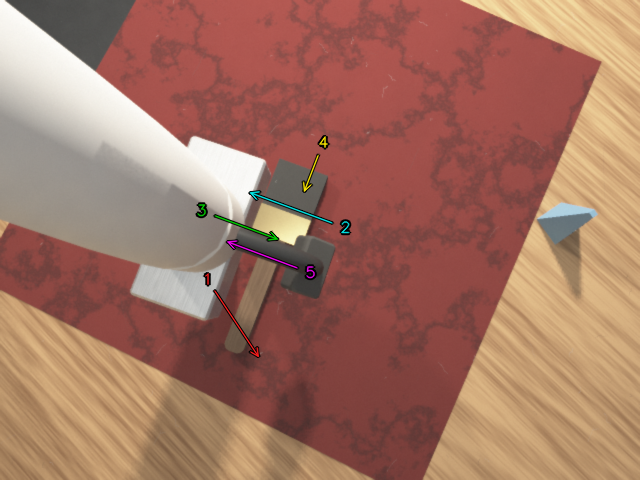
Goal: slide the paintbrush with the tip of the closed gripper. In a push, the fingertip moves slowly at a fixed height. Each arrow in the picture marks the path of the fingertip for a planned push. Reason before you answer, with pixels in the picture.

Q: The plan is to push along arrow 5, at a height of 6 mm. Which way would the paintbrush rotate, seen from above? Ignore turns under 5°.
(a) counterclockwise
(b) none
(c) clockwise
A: Center of mass: (276, 238)
Path: (297, 267) to (228, 241)
Looking along the push, its line passes 19 mm left of the center of mass.
Pushing on the left turns it clockwise.
Answer: c
